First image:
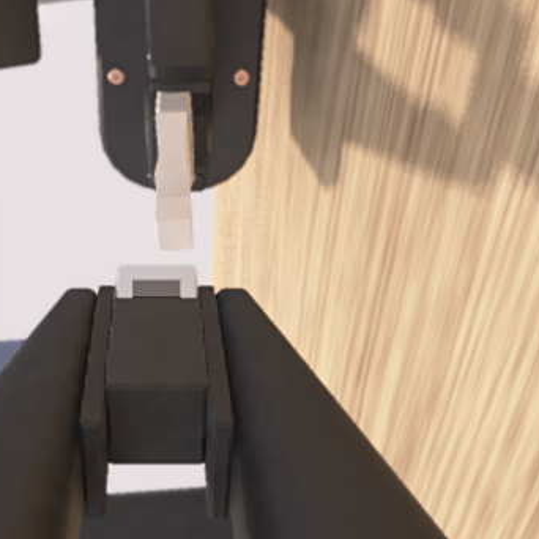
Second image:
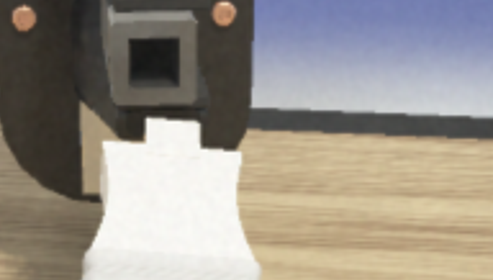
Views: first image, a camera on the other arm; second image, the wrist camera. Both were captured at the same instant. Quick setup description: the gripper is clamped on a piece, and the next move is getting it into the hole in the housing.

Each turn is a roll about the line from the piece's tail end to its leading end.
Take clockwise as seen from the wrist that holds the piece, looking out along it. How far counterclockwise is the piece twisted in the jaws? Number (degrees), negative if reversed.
-5
